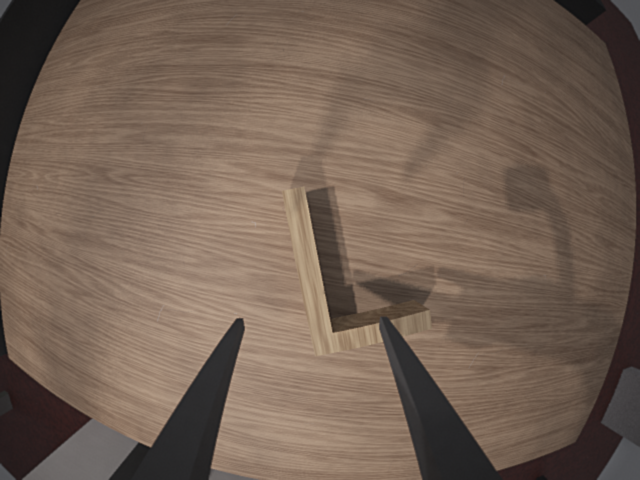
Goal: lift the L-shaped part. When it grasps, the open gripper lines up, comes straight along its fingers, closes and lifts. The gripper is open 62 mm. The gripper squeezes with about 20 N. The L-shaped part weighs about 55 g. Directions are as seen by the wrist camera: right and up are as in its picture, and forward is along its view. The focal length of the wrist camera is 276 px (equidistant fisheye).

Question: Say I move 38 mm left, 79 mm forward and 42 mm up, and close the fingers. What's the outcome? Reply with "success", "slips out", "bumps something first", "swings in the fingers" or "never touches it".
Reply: bumps something first

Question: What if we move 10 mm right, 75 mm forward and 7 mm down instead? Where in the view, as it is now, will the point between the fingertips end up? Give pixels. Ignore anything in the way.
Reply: [328, 302]

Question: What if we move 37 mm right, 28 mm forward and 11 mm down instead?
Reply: [378, 326]

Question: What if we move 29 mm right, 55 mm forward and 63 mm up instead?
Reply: [359, 201]

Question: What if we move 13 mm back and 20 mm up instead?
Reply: [310, 285]
